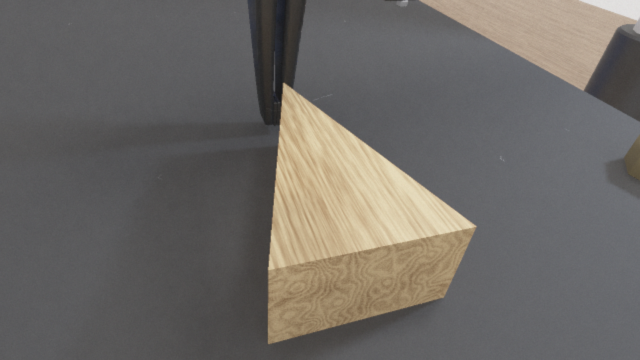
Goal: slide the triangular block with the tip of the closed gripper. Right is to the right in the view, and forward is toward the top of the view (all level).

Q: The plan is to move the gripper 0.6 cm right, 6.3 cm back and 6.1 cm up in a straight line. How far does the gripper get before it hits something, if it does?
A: About 1.8 cm
